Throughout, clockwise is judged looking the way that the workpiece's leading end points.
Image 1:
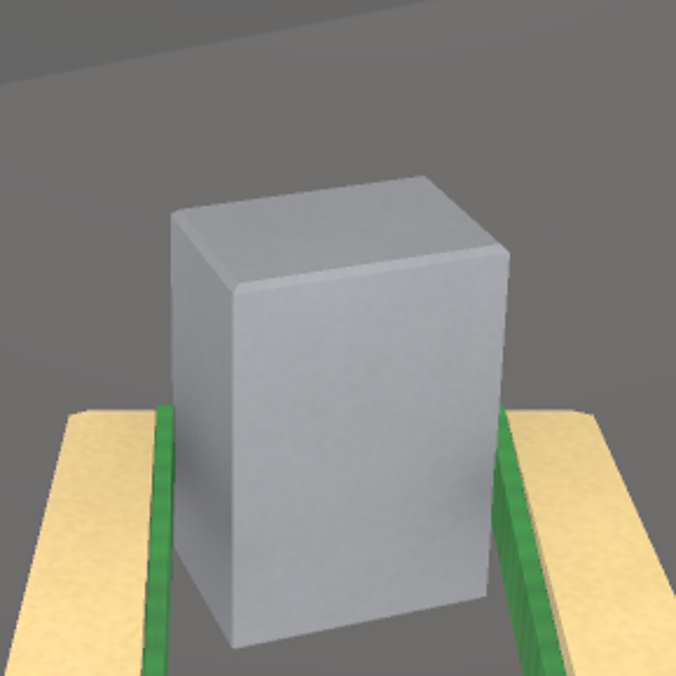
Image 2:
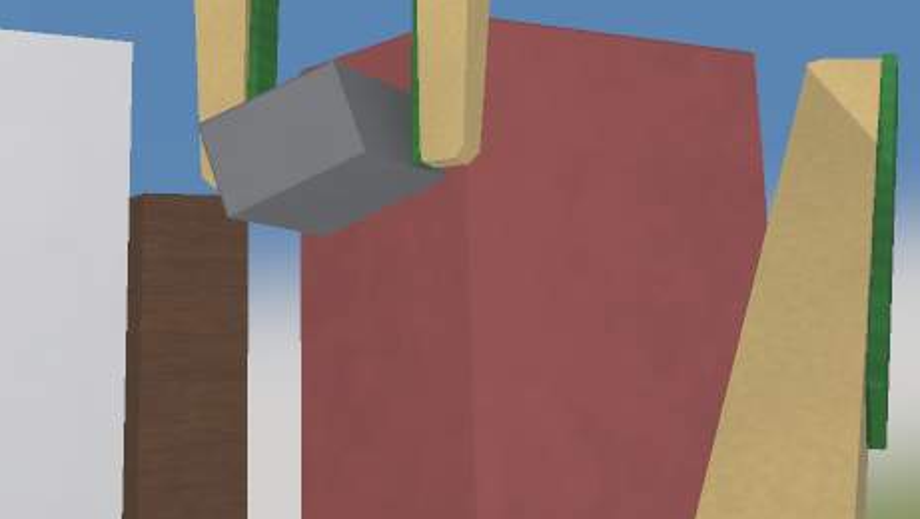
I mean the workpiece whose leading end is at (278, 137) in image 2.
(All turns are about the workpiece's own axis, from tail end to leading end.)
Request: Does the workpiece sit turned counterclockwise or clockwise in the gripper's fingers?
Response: clockwise
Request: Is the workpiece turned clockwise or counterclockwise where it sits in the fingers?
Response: clockwise
